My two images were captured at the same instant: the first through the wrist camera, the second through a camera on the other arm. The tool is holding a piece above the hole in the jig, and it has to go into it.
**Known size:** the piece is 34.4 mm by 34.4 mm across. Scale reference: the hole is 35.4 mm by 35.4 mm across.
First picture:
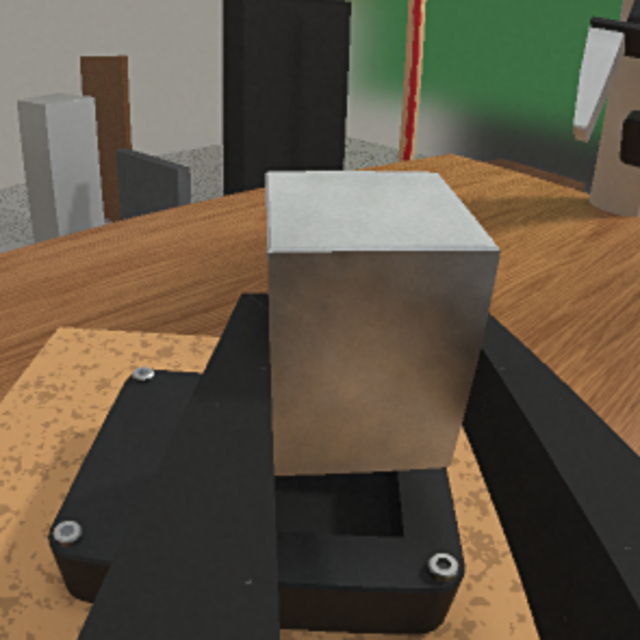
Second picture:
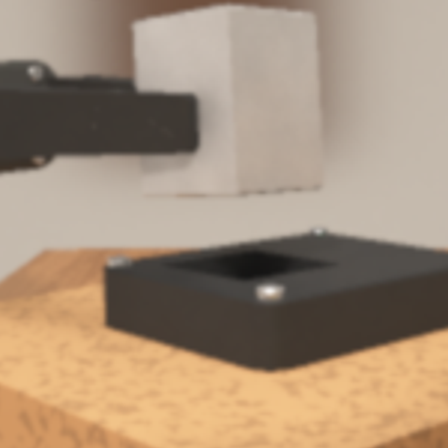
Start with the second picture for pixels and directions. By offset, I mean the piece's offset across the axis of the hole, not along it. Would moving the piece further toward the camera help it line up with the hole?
No
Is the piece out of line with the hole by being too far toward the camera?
Yes
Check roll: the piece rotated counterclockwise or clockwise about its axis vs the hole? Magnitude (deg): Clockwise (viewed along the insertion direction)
counterclockwise, 6°
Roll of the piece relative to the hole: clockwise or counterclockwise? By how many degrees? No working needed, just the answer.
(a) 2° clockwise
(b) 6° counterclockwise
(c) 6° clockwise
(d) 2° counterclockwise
b
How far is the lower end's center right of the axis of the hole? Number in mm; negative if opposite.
-4.1
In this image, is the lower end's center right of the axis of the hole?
no
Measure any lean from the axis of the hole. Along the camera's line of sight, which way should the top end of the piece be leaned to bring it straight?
Toward the camera
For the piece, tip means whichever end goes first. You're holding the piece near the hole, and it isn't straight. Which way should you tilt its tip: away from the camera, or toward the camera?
away
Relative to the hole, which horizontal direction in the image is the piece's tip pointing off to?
Right
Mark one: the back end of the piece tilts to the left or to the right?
left
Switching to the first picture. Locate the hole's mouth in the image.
(323, 476)
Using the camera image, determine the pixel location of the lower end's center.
(352, 413)
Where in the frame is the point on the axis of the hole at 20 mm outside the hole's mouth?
(330, 409)
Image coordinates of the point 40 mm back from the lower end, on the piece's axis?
(366, 242)
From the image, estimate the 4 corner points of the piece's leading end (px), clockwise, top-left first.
(272, 367), (412, 363), (446, 466), (275, 475)
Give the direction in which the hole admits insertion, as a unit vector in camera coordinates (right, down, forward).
[-0.01, 0.87, 0.50]
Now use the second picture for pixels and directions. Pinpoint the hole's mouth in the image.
(249, 264)
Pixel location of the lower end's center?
(233, 192)
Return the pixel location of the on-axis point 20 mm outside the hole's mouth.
(249, 191)
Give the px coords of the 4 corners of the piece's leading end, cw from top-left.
(145, 197), (230, 190), (321, 188), (237, 195)
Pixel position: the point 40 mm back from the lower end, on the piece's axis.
(225, 44)
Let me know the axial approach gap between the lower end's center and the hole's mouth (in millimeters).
20.0 mm
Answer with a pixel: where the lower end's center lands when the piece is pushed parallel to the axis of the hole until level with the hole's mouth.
(234, 266)
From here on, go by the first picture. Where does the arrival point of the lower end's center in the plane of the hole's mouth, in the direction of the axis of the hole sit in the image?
(343, 480)
